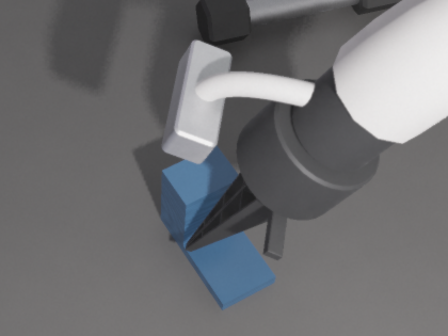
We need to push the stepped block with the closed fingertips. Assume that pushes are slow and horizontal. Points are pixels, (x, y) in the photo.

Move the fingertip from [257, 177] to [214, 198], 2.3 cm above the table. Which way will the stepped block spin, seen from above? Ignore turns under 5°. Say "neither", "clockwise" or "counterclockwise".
counterclockwise
